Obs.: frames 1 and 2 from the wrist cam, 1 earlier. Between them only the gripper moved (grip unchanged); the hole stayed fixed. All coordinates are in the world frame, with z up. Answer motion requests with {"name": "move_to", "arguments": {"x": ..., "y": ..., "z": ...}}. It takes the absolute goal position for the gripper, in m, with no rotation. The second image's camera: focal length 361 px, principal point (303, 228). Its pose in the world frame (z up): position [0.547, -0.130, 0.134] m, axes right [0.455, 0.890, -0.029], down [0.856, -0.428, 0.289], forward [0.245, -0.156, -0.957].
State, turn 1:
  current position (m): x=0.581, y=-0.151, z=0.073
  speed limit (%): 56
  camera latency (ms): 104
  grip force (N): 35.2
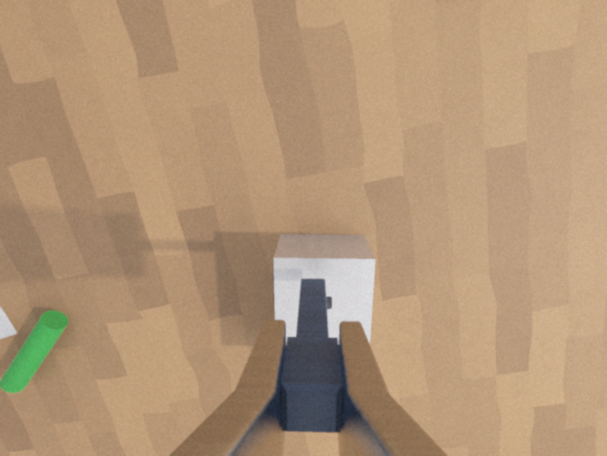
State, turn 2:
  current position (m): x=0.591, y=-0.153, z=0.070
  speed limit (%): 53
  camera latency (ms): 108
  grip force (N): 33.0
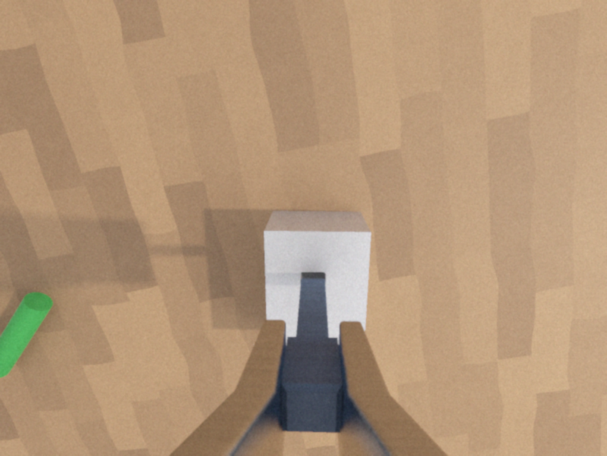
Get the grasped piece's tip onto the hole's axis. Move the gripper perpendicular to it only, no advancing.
{"name": "move_to", "arguments": {"x": 0.591, "y": -0.153, "z": 0.070}}

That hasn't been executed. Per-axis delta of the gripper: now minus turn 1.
x=0.010, y=-0.002, z=-0.003
